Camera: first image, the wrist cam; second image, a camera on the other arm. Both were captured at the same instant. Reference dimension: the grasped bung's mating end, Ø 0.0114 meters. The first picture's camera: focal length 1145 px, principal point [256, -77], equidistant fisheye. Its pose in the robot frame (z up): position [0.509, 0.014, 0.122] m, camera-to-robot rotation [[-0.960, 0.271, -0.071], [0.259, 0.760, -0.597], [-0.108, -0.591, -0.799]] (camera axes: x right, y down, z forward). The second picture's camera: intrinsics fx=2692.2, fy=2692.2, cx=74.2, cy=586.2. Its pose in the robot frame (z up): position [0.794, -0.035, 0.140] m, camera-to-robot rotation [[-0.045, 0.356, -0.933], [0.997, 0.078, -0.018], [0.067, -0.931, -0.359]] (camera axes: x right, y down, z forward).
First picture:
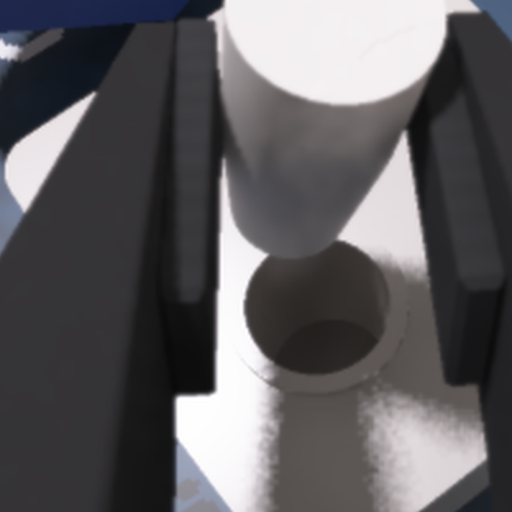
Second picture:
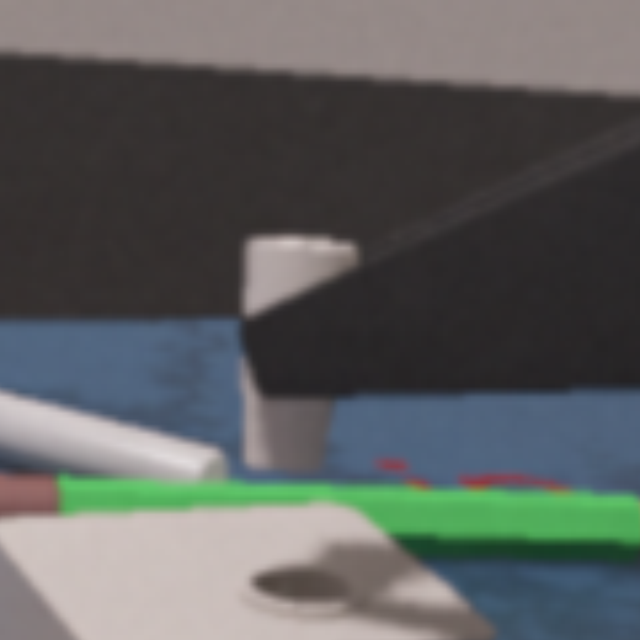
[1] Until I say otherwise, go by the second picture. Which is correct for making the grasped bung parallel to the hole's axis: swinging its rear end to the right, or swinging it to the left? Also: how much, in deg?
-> Right, 1°

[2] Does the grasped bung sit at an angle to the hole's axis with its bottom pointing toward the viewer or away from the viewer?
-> Toward

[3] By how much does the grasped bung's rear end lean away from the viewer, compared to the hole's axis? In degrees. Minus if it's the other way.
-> 11

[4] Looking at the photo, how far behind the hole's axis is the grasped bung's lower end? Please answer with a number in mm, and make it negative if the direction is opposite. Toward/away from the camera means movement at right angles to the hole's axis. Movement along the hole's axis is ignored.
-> 0

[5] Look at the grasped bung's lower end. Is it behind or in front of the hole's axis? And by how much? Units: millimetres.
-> 0 mm
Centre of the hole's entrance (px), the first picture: [316, 304]
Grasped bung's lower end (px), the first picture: [289, 204]
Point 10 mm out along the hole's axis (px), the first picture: [308, 264]
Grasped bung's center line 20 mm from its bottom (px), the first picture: [325, 54]
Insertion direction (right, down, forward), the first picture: [0.11, 0.59, 0.80]
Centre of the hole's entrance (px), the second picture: [301, 585]
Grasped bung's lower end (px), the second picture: [283, 465]
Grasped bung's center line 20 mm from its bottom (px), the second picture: [299, 287]
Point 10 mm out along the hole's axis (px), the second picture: [310, 503]
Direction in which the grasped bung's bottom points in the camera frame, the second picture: [-0.08, 0.98, 0.17]
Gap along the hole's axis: 14 mm
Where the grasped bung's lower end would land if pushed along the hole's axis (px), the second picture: [272, 584]
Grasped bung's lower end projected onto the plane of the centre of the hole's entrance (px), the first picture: [303, 268]
